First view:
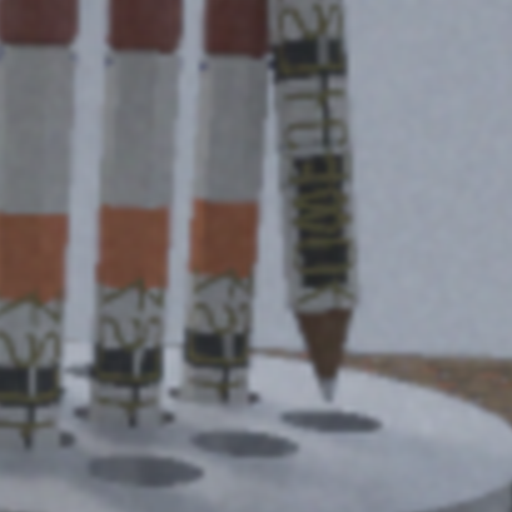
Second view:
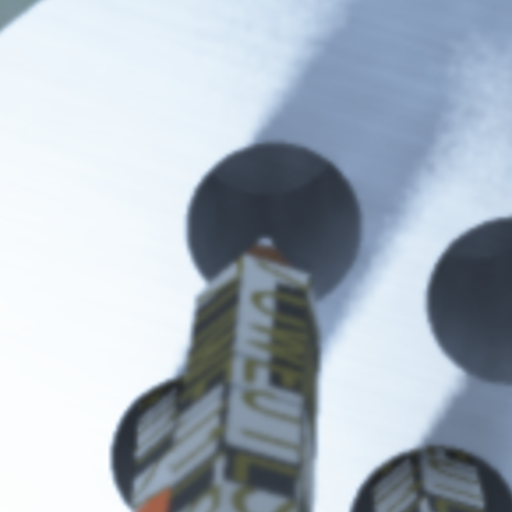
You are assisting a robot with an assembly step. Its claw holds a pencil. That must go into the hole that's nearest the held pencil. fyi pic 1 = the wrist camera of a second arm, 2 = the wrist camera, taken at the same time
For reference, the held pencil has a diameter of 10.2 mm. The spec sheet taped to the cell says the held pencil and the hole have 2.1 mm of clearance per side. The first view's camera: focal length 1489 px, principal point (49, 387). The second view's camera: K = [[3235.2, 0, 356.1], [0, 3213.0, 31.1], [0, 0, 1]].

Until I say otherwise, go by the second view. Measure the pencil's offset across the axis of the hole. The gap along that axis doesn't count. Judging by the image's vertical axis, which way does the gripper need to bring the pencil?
Up
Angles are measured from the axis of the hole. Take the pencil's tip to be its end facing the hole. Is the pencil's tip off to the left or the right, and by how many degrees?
The right, 3°
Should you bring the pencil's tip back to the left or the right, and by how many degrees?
The left, 3°
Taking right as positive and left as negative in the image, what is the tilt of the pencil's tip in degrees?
3°
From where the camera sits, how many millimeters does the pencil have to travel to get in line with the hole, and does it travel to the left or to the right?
1 mm, to the right
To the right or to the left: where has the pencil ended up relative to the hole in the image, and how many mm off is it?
To the left, 1 mm
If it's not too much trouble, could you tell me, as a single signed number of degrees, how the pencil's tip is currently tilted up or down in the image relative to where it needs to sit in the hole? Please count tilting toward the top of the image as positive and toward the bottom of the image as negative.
+9°
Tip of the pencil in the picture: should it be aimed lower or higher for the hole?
lower
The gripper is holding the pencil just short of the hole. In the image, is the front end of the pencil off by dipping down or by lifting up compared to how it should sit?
up
